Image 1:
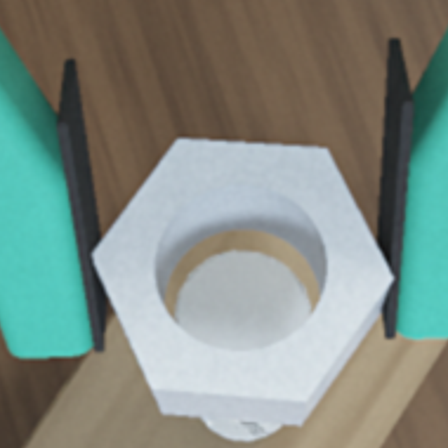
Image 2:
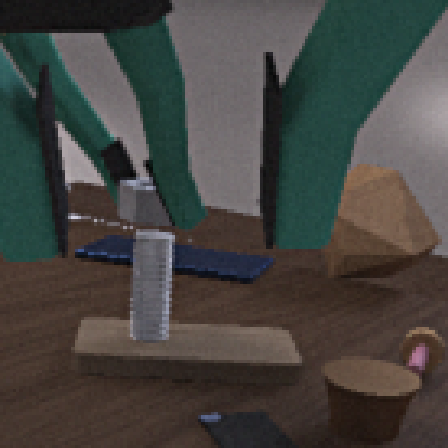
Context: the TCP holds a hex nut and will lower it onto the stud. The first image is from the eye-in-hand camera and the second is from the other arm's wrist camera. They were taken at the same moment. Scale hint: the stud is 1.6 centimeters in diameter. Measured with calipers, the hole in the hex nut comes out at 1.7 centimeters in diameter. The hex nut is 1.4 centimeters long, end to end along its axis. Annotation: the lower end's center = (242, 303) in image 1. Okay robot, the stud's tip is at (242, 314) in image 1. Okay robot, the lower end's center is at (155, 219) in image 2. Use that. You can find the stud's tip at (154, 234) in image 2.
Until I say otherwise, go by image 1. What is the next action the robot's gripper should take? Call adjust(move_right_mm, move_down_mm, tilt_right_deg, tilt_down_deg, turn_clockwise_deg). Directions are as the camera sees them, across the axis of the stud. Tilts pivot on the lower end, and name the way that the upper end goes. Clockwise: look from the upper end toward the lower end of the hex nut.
adjust(-0.1, -0.4, 0, 0, 0)
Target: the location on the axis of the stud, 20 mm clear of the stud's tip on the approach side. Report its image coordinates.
(239, 262)
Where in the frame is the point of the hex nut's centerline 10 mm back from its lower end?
(240, 277)
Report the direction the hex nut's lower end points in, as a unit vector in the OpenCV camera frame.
[0.08, 0.19, 0.98]
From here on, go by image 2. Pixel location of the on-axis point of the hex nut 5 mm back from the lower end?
(156, 206)
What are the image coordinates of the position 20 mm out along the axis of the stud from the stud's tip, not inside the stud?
(156, 183)
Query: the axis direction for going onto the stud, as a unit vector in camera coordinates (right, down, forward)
[-0.04, 0.96, 0.28]
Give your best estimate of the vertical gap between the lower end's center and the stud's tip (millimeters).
6.2
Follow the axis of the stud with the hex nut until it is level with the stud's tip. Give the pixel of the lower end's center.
(154, 234)
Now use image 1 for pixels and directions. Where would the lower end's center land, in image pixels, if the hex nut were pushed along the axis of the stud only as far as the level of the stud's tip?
(242, 318)
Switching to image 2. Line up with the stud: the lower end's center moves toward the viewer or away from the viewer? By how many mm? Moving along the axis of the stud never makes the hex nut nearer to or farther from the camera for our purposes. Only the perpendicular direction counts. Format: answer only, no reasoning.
0.3 mm toward
